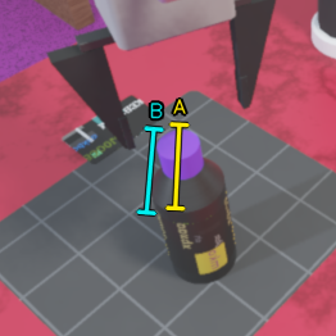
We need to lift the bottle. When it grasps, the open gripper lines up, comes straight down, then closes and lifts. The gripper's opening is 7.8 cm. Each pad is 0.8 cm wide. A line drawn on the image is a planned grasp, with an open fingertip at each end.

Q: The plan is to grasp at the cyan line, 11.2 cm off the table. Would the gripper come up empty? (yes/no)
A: yes
